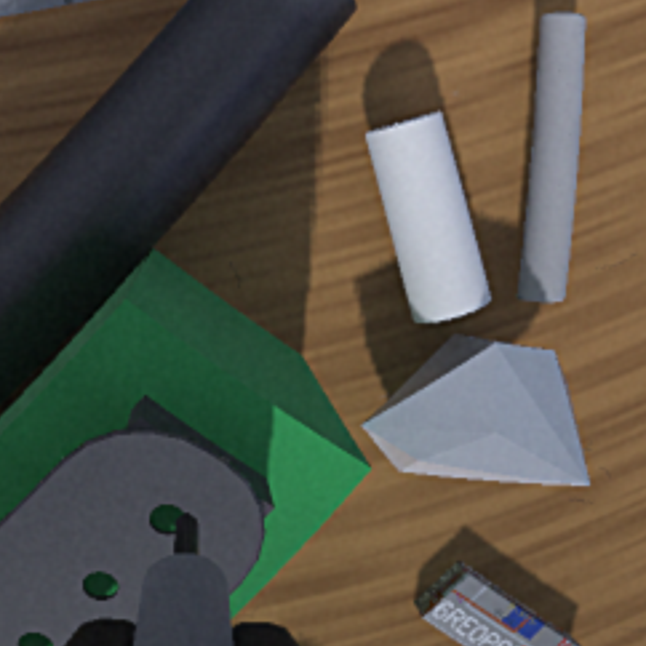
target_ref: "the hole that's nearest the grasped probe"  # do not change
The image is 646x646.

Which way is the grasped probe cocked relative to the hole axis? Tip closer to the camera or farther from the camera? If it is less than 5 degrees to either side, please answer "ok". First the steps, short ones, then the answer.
If it were straight, the grasped probe would be seen about 21° from end-on
It's seen about 21° from end-on
Its back end leans 21 - 21 = 0°
Answer: ok
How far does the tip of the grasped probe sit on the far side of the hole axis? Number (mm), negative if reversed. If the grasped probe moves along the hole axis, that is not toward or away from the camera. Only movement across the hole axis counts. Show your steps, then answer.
Tip at (187, 513), hole at (167, 519)
Gap along the axis ≈ 7.0 mm
Pushed straight in, it lands at (187, 495)
Its miss has a component of 25.4 px closer to the camera
Scale that way ≈ 6.91 px/mm
Offset = 25.4 / 6.91 = 3.7 mm
Answer: -3.7
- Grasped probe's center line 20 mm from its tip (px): (185, 578)
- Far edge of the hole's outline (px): (166, 534)
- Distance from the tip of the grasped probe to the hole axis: 4.3 mm
